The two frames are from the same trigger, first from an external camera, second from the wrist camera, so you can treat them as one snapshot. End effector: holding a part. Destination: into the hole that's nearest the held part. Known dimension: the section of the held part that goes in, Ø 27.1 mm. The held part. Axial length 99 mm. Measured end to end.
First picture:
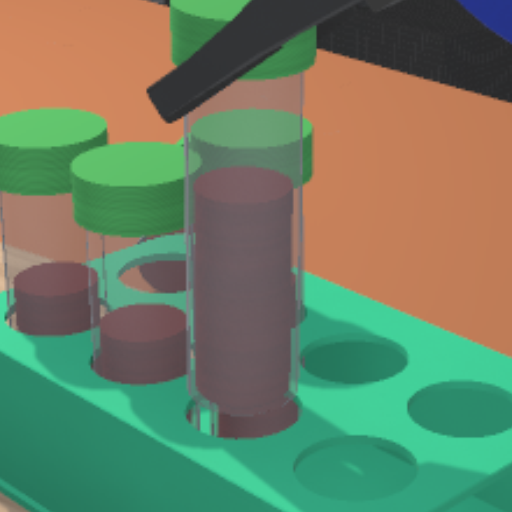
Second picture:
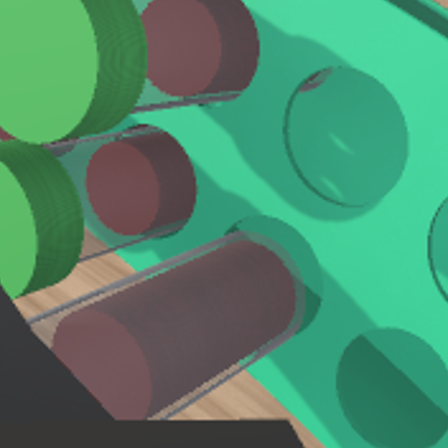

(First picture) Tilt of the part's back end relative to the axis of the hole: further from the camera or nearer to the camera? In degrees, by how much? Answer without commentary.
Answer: 1° nearer
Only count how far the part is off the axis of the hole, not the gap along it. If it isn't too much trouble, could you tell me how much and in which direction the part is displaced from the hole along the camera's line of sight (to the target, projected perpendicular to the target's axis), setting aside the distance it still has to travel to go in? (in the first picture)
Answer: 1.2 mm toward the camera
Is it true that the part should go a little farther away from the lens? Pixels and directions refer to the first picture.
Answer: Yes
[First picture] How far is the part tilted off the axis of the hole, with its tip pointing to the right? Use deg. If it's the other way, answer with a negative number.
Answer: -1
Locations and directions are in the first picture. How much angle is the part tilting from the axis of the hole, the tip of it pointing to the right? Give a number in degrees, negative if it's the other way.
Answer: -1
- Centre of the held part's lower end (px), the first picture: [243, 389]
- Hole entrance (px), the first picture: [244, 409]
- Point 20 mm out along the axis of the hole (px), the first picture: [242, 336]
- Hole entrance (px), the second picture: [267, 278]
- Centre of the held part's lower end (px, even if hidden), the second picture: [254, 289]
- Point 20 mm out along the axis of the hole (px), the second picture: [219, 299]
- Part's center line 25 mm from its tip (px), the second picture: [193, 322]
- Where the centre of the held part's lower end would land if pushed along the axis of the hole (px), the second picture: [267, 283]
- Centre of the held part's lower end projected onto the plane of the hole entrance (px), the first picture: [243, 411]
